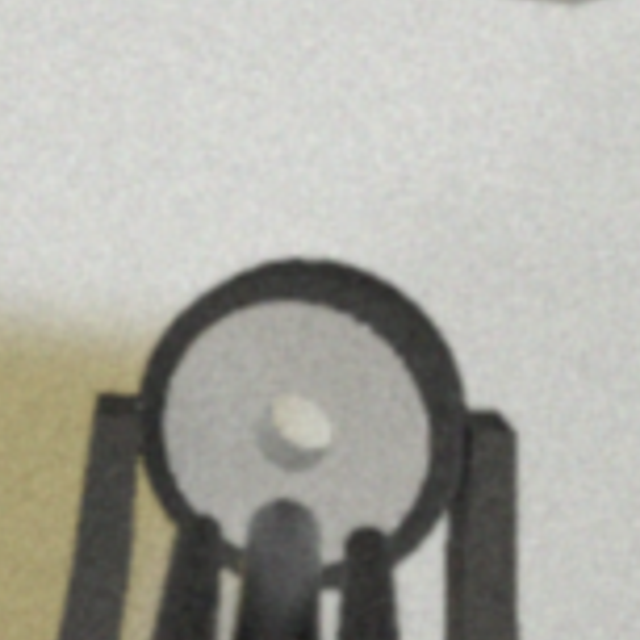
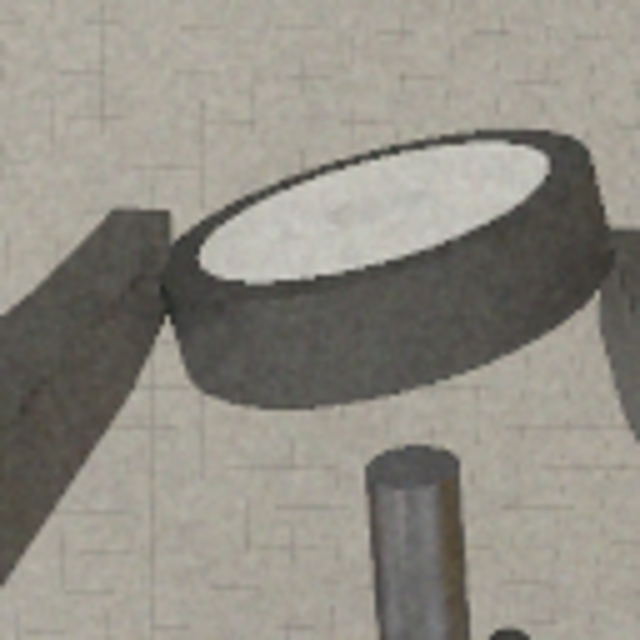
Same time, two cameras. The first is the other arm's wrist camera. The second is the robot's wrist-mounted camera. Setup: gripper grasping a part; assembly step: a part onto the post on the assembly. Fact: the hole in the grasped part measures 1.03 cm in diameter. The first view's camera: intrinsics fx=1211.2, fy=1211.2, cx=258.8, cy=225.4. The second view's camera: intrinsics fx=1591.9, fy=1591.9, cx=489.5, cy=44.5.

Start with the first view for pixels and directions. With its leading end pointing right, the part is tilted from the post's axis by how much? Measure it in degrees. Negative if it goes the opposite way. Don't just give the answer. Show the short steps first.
Leading end at (292, 435)
10 mm back along its center line: (307, 414)
If it were straight, that would be at (294, 412)
The difference has a component of 13.4 px right
At about 7.13 px/mm, that's 13.4 / 7.13 = 1.9 mm
Its rear end leans asin(1.9 / 10) = 11° that way, so its leading end points left
Answer: -11
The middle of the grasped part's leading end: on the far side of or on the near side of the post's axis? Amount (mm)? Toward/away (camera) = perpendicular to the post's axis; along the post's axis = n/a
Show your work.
The first view: leading end at (292, 435), post at (283, 534)
The second view: leading end at (402, 307), post at (412, 466)
Let g be the gap along the axis, d the offset away from the first view's camera, and s the offset to the right in the first view
s ≈ 0.2 mm
In the first view it looks 12.9 mm out along the axis: 0.38 g - 0.92 d = 12.9
In the second view it looks 15.7 mm out along the axis: 0.9 g - 0.44 d + 0.02 s = 15.7
Solving: g = 13.3 mm, d = -8.5 mm
Answer: 8.5 mm to the near side
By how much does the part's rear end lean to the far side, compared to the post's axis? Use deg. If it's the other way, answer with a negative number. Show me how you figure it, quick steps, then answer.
Leading end at (292, 435)
10 mm back along its center line: (307, 414)
If it were straight, that would be at (294, 412)
The difference has a component of 0.0 px to the near side
At about 6.89 px/mm, that's 0.0 / 6.89 = 0.0 mm
Its rear end leans asin(0.0 / 10) = 0° that way
Answer: 0
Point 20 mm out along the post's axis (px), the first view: (287, 478)
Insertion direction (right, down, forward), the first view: [-0.05, 0.14, -0.99]
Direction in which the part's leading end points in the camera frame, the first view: [-0.23, 0.13, -0.96]
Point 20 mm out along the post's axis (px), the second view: (398, 272)
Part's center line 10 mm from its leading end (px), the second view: (376, 215)
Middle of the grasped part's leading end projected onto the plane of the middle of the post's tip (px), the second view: (410, 429)
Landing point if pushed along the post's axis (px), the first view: (290, 469)
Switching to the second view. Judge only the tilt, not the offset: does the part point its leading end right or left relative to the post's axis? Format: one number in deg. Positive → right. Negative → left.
11
